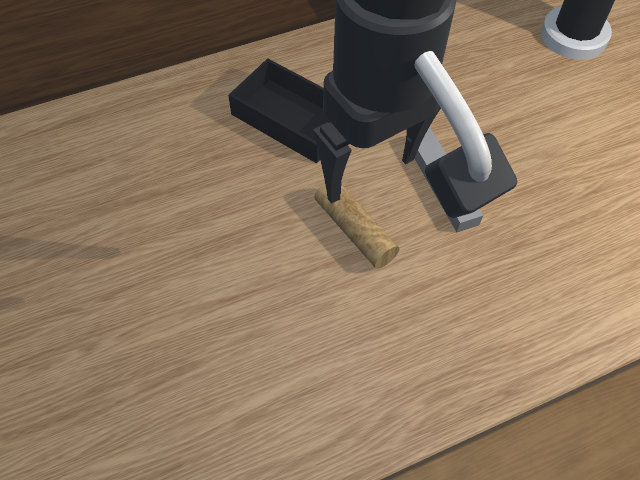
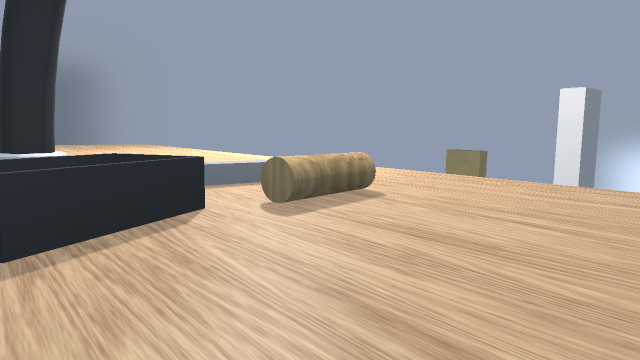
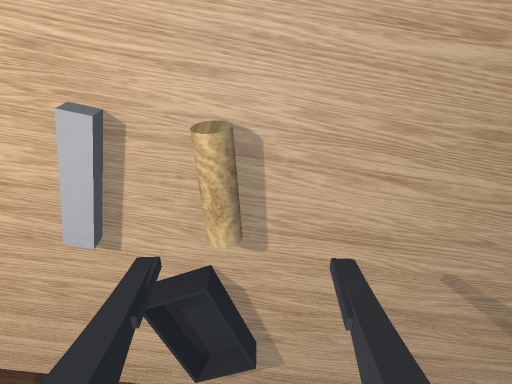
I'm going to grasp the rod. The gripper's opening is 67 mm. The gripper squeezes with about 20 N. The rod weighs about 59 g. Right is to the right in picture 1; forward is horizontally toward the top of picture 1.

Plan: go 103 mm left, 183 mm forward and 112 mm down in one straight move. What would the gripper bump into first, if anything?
Nothing
